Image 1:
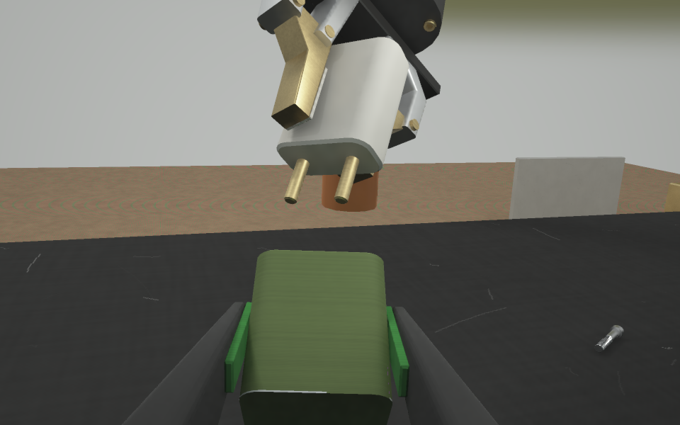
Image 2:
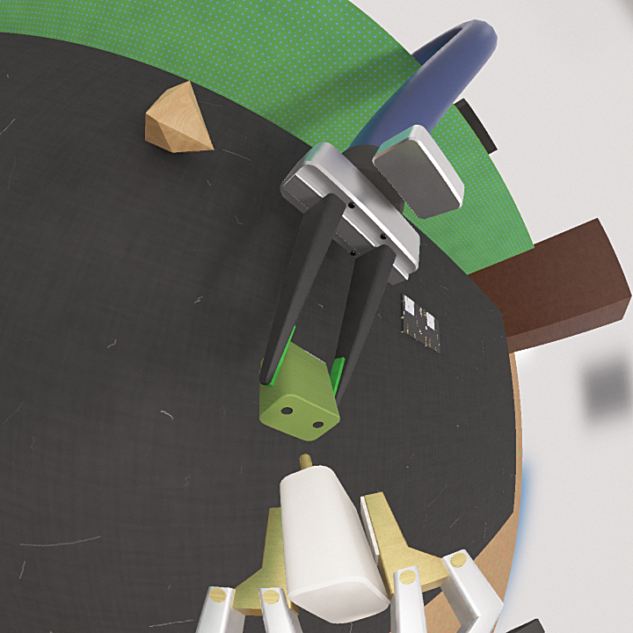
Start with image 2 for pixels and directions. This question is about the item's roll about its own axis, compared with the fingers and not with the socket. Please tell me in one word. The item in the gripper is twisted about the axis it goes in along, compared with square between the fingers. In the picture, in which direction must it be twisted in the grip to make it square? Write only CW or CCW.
CW
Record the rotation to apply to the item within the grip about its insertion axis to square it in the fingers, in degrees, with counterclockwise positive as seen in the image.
-16°
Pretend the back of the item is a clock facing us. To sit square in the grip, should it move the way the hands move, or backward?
It should move the way the hands move, 16°.
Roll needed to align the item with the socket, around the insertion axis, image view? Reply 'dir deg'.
ccw 27
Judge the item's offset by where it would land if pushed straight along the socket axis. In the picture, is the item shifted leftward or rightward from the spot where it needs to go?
It's shifted rightward.
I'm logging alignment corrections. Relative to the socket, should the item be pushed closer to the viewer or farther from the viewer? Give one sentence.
It should be pushed closer to the viewer.
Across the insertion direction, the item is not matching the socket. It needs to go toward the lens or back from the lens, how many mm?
Toward the lens, 3 mm.
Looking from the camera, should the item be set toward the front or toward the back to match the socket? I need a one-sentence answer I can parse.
It should be set toward the front.
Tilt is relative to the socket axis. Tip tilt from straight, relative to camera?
21° away from the camera.
